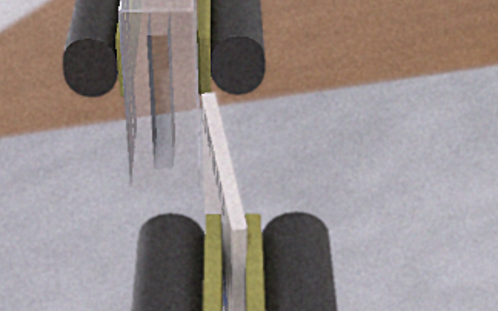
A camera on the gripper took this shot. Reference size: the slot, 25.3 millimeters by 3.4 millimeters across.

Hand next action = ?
Tilt the grasped memory card's back end 8.1 degrees left and 7.2 degrees towards the camera, pivoting on its leading end. Shift the grasped memory card 8.4 mm left. Then slide it straight in.
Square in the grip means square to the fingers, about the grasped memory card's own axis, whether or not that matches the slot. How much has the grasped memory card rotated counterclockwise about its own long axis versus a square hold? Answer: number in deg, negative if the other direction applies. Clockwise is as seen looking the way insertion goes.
-0.2
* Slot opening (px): [160, 104]
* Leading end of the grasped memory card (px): [209, 154]
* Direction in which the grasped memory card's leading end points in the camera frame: [-0.14, -0.69, 0.72]
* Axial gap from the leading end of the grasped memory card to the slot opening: 15.7 mm
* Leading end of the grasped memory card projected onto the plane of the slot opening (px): [209, 109]
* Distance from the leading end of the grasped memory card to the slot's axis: 8.4 mm
